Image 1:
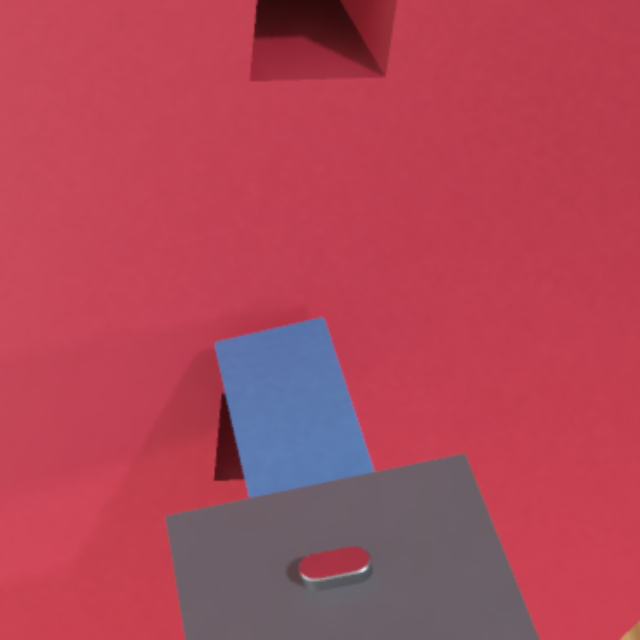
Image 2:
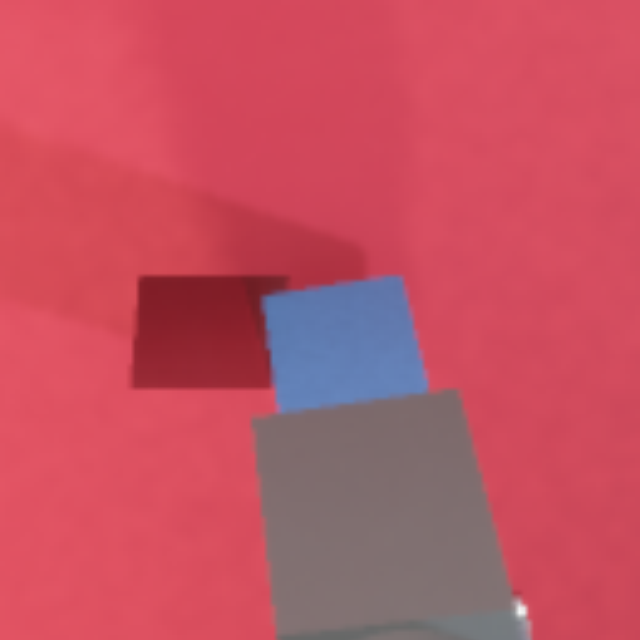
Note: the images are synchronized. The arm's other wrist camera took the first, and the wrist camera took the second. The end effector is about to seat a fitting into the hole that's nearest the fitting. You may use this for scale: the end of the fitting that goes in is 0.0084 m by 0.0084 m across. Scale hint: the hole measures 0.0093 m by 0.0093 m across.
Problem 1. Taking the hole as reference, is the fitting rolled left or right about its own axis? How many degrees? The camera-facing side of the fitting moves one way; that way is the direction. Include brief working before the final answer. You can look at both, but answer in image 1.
Across its tip, its midline runs from (225, 377) to (327, 354)
Matched to the hole, that would run from (225, 368) to (327, 364)
So it's rolled about 15° left
Answer: left, 15 degrees
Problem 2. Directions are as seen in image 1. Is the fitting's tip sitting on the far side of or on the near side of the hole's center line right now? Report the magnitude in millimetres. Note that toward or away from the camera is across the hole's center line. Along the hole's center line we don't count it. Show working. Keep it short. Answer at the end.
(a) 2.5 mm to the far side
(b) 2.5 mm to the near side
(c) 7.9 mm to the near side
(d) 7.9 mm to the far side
Image 1: tip at (276, 366), hole at (274, 436)
Image 2: tip at (340, 333), hole at (207, 333)
Let g be the gap along the axis, d the offset away from image 1's camera, and s the offset to the right in image 1
s ≈ 1.7 mm
In image 1 it looks -5.2 mm out along the axis: 0.67 g + 0.75 d - 0.01 s = -5.2
In image 2 it looks 8.0 mm across the axis (right is positive): -1.0 d + 0.05 s = 8.0
Solving: g = 1.1 mm, d = -7.9 mm
Answer: c
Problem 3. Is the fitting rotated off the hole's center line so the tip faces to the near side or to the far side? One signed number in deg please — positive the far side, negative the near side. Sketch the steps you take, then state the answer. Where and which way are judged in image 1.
If it were straight, the fitting would be seen about 39° from end-on
It's seen about 44° from end-on
Its tail end leans 44 - 39 = 5° to the far side, so its tip points to the near side
Answer: -5
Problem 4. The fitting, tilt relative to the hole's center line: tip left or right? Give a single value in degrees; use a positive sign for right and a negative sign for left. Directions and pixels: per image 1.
1
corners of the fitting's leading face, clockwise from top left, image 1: (216, 341), (320, 317), (334, 390), (234, 412)
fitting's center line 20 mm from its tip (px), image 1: (332, 569)
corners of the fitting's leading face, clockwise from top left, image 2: (266, 295), (397, 274), (413, 371), (286, 390)
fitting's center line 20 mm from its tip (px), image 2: (385, 575)
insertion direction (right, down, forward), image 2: [0.00, -0.56, 0.83]
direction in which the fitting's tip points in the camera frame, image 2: [0.09, -0.57, 0.82]
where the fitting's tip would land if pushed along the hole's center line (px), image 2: (336, 322)
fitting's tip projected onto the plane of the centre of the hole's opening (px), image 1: (273, 357)
